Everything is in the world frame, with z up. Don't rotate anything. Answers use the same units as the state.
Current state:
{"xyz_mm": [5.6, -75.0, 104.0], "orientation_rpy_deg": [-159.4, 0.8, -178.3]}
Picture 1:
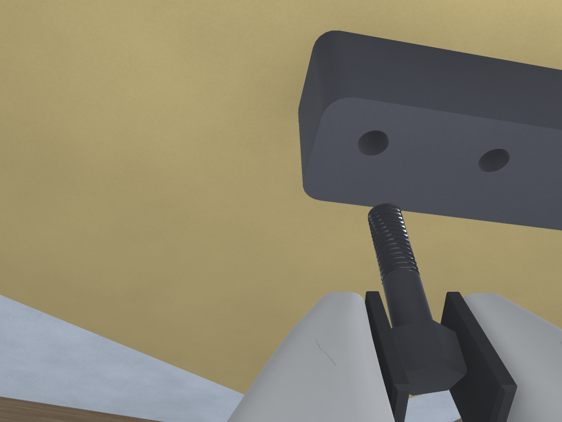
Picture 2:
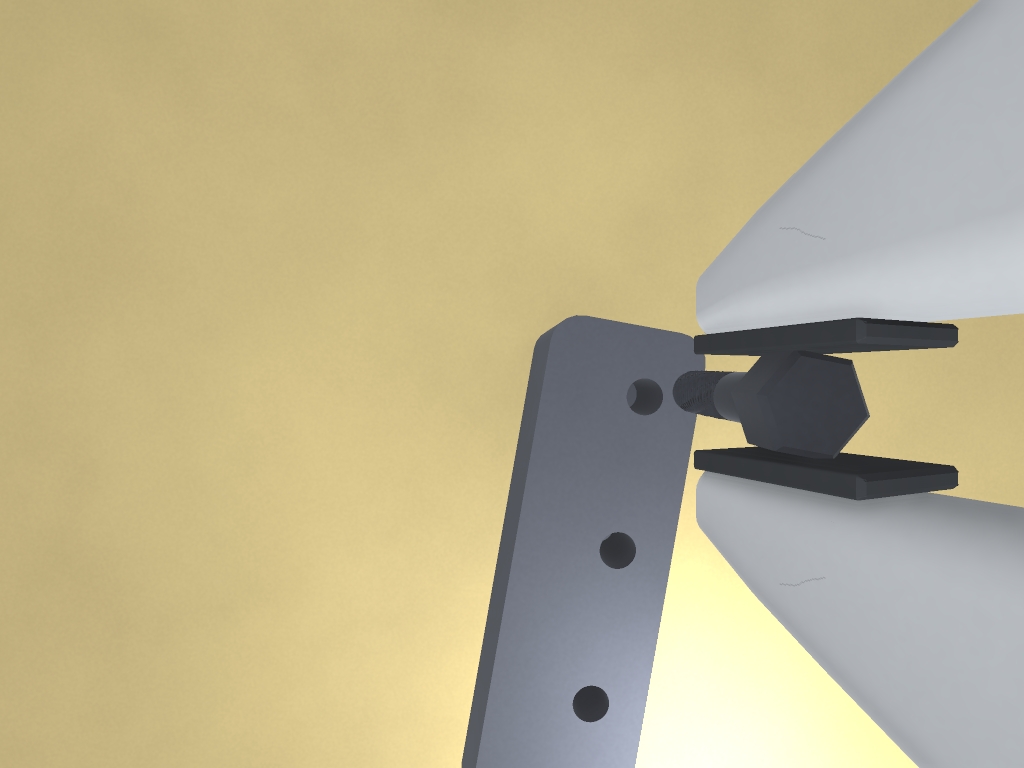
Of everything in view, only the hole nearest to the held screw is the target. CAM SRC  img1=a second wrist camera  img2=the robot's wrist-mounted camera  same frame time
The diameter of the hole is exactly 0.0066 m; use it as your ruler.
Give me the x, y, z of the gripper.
[5.6, -75.0, 104.0]
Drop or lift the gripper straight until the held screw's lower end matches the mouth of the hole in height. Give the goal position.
[5.6, -75.0, 82.7]
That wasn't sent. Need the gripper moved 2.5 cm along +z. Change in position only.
[0.0, 0.0, 25.0]
